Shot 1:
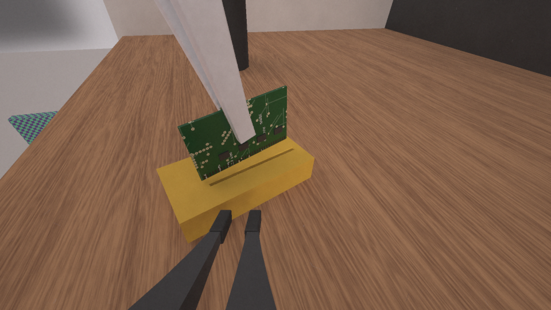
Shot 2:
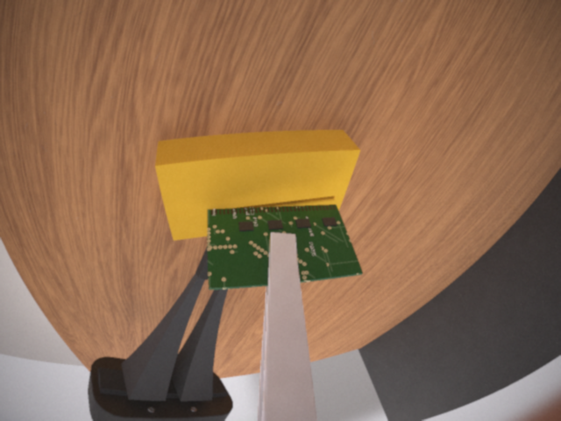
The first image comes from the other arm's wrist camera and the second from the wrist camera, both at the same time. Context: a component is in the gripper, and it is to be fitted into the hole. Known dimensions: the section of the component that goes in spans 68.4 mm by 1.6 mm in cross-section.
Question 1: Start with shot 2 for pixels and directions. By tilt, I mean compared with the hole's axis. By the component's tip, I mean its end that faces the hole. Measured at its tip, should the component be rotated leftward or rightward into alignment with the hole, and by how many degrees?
Leftward, 7°

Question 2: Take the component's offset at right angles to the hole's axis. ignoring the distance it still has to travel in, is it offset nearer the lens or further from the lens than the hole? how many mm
nearer the lens, 6 mm

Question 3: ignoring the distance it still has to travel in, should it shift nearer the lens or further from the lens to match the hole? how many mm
further from the lens, 6 mm

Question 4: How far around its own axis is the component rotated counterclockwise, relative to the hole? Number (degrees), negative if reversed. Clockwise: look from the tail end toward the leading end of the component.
0

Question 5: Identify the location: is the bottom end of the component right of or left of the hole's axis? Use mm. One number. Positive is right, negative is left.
-3

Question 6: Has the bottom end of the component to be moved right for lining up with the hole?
yes
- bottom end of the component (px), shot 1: [247, 157]
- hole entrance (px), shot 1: [256, 164]
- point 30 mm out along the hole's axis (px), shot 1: [254, 129]
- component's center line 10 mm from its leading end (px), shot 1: [245, 147]
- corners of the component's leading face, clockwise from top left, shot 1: [202, 178], [284, 138], [285, 139], [203, 180]
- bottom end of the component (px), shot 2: [274, 207]
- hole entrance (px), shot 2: [278, 204]
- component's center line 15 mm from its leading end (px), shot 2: [279, 230]
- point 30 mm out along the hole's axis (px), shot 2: [296, 248]
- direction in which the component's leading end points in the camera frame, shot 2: [-0.17, -0.74, 0.65]
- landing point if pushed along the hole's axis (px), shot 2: [271, 200]
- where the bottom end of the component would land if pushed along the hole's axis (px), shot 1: [247, 163]
